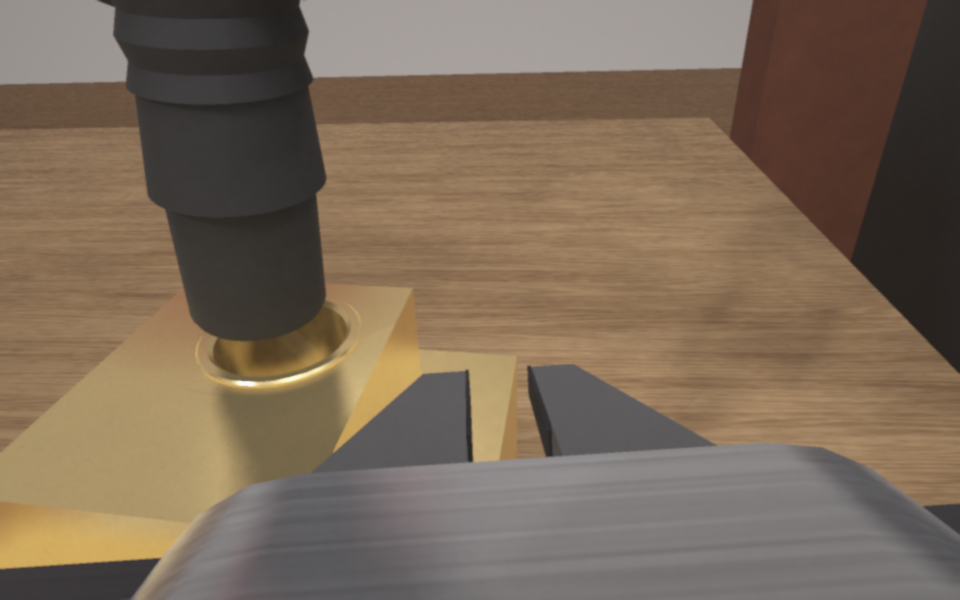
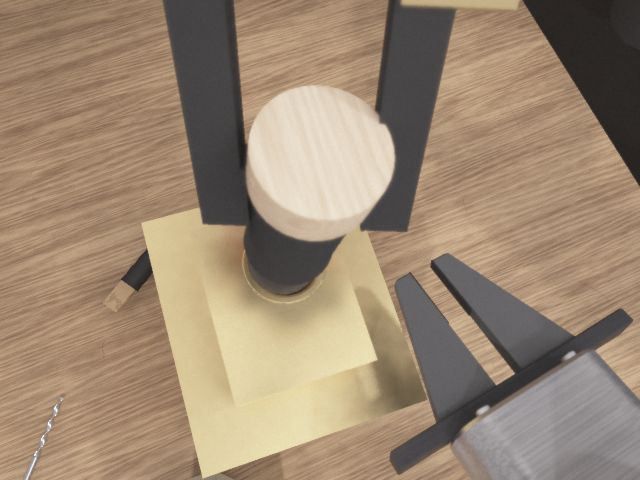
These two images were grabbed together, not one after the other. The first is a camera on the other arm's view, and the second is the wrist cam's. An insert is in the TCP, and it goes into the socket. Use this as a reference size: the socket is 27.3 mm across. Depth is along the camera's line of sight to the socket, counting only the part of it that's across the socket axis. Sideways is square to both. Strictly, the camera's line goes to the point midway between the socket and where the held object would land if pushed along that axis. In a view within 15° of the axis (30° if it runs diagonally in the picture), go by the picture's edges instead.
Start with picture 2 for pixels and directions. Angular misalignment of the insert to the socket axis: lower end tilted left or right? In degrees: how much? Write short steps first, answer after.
Lower end at [281, 261]
50 mm back along its center line: [298, 217]
If it were straight, that would be at [283, 217]
The difference has a component of 14.2 px right
At about 3.44 px/mm, that's 14.2 / 3.44 = 4.1 mm
Its top leans asin(4.1 / 50) = 5° that way, so its lower end points left
=> Left, 5°
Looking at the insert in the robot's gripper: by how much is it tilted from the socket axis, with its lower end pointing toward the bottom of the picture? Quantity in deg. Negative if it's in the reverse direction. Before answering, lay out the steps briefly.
Lower end at [281, 261]
50 mm back along its center line: [298, 217]
If it were straight, that would be at [283, 217]
The difference has a component of 0.6 px toward the top of the picture
At about 3.24 px/mm, that's 0.6 / 3.24 = 0.2 mm
Its top leans asin(0.2 / 50) = 0° that way
=> 0
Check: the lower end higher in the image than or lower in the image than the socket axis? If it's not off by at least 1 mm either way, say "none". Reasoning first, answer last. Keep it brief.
Lower end at [281, 261], socket at [285, 261]
Gap along the axis ≈ 8.0 mm
Pushed straight in, it lands at [281, 266]
Its miss has a component of 5.4 px toward the bottom of the picture
Scale that way ≈ 2.45 px/mm
Offset = 5.4 / 2.45 = 2.2 mm
=> Lower
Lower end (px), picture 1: [260, 304]
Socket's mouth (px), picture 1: [280, 333]
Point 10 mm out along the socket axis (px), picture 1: [271, 292]
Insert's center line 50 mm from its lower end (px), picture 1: [217, 42]
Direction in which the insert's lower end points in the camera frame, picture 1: [-0.04, 0.85, 0.53]
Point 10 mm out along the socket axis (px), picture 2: [285, 254]
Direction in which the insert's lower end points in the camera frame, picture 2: [-0.16, 0.30, 0.94]
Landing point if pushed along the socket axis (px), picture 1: [268, 337]
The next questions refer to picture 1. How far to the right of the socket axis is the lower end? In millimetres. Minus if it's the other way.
-2.5
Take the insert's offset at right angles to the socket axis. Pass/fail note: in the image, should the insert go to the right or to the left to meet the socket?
To the right
